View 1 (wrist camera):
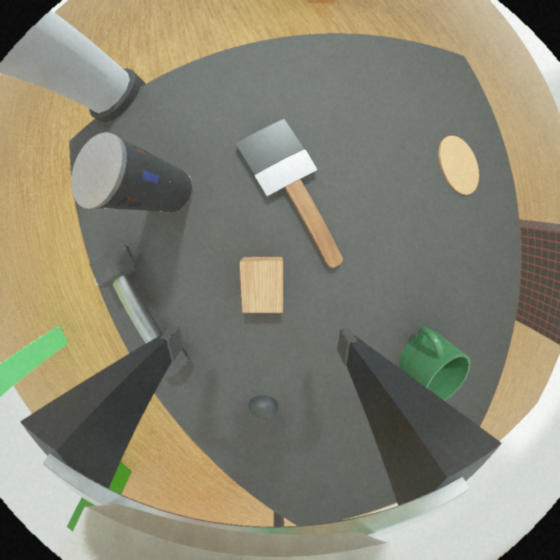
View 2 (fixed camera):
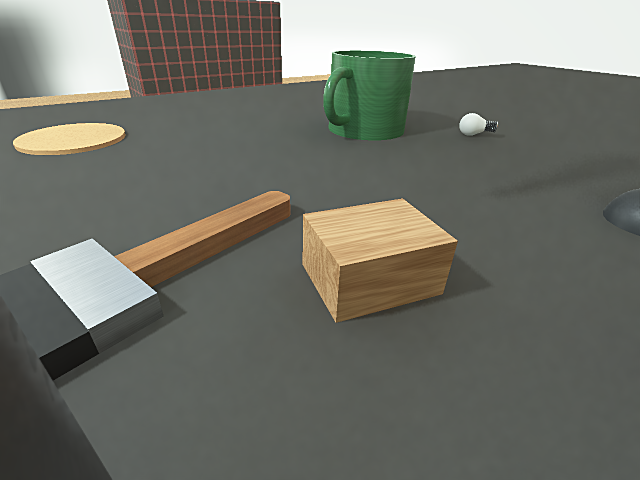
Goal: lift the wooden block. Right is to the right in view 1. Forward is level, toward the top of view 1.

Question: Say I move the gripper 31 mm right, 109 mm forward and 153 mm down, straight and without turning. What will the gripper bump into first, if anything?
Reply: The table
